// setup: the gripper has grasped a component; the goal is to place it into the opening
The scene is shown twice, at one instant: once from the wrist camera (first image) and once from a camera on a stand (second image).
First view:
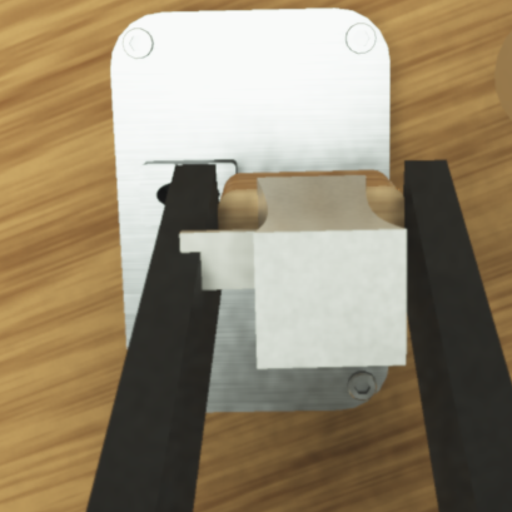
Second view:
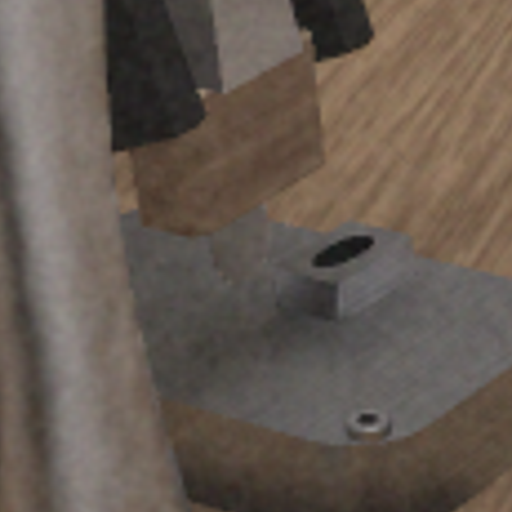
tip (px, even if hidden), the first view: (304, 193)
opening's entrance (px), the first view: (188, 194)
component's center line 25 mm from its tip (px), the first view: (310, 220)
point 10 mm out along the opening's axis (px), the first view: (181, 204)
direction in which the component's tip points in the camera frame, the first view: [-0.01, -0.19, 0.98]
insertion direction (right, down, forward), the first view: [0.01, -0.19, 0.98]
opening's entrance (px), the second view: (343, 251)
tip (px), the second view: (245, 273)
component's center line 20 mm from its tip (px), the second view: (226, 130)
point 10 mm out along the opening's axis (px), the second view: (336, 183)
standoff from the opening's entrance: 5 mm
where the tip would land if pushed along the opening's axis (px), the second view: (249, 311)
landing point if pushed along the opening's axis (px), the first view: (303, 188)

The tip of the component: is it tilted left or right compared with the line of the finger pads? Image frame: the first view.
left

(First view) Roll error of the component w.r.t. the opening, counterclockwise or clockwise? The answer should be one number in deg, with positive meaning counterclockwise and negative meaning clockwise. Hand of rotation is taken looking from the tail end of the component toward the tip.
0

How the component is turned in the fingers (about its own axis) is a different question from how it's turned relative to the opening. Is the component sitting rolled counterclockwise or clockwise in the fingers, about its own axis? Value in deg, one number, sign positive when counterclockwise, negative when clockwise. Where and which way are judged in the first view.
0

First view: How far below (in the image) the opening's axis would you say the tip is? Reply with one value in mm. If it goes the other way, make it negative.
-1

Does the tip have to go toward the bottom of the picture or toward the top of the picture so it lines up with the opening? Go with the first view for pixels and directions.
down

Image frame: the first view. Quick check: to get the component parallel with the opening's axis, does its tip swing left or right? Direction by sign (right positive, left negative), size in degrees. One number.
1

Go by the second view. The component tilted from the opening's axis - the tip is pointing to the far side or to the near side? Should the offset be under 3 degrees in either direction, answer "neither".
neither
